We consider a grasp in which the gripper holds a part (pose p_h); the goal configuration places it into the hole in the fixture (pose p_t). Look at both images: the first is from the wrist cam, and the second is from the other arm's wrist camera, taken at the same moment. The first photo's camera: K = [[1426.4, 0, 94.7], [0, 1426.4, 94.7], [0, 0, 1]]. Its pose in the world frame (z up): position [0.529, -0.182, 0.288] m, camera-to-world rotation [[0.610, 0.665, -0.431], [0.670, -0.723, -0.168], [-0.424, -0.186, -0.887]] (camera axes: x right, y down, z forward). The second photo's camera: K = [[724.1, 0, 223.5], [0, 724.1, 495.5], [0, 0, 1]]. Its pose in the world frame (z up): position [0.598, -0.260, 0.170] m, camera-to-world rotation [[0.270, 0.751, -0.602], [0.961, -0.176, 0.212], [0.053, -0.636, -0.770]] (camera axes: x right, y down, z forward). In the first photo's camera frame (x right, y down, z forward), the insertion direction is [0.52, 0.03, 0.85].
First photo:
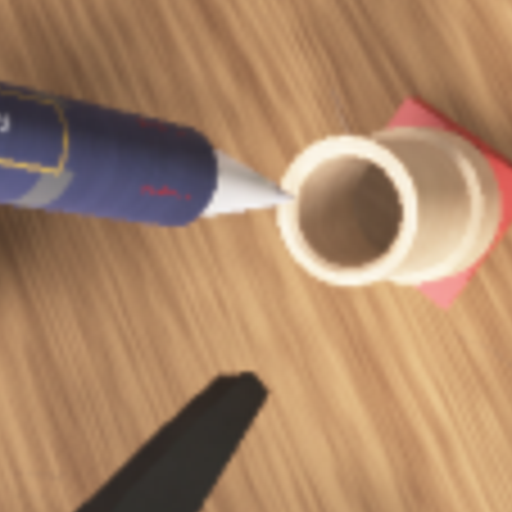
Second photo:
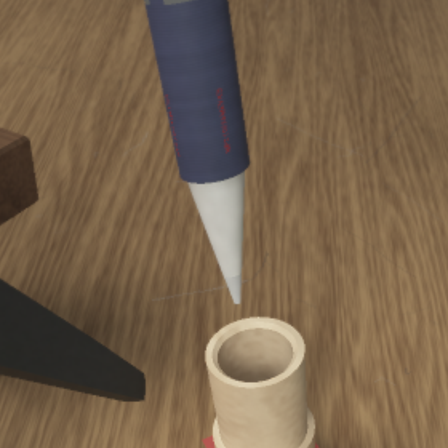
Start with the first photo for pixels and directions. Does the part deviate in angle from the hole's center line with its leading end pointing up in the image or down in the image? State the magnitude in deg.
Down, 8°
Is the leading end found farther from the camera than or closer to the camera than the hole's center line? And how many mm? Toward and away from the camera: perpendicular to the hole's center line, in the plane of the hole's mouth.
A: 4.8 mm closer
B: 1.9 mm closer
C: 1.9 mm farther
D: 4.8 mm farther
D
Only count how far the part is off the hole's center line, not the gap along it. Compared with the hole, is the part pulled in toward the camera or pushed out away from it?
Pushed out
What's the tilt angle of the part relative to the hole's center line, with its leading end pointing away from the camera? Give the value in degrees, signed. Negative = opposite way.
-7
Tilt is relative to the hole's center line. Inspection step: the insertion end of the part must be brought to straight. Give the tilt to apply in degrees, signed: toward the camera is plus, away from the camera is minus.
-7°
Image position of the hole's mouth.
(345, 210)
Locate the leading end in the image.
(289, 197)
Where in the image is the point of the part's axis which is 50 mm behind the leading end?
(97, 160)
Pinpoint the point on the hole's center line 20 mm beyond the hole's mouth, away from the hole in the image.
(297, 215)
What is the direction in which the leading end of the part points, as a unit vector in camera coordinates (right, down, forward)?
[0.63, 0.15, 0.76]
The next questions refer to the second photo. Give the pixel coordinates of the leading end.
(237, 302)
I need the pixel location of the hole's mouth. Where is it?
(254, 351)
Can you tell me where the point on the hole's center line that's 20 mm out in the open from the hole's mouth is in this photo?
(247, 286)
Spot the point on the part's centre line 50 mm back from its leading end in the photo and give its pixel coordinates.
(198, 71)
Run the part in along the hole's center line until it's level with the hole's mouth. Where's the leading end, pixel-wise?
(242, 339)
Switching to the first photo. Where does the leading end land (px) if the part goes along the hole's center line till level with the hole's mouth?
(317, 195)
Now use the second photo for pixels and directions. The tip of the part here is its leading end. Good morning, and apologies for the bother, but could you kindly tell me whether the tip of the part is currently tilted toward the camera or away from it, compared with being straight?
Toward
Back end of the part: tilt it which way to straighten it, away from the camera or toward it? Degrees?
Toward the camera, 10°
